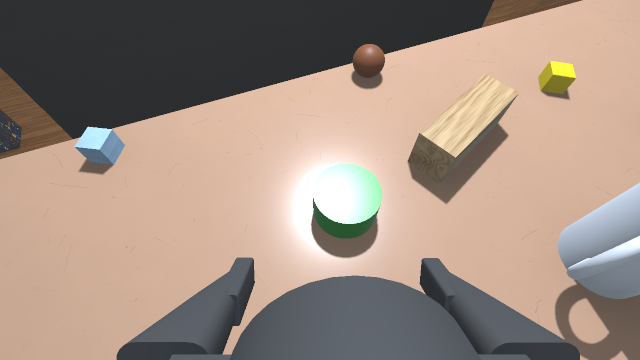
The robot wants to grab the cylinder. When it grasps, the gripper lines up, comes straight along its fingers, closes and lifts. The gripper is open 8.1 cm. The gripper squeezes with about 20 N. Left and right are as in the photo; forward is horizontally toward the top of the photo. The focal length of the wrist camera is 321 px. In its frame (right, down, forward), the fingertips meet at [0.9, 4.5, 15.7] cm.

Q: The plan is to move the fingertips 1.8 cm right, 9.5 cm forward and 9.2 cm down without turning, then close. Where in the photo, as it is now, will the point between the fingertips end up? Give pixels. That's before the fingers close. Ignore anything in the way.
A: [348, 194]

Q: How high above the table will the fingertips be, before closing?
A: 3.2 cm

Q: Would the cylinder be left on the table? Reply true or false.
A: false

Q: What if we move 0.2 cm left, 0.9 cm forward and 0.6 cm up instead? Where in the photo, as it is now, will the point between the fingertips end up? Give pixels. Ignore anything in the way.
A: [333, 249]

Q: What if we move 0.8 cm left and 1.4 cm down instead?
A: [321, 278]

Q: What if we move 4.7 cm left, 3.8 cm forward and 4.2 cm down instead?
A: [261, 231]

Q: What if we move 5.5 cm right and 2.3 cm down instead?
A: [434, 283]

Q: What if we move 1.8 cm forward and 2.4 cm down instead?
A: [334, 252]

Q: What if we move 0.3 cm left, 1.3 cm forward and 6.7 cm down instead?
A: [327, 280]

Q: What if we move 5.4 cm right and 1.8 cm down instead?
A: [435, 281]

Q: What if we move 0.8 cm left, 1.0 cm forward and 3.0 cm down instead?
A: [320, 269]
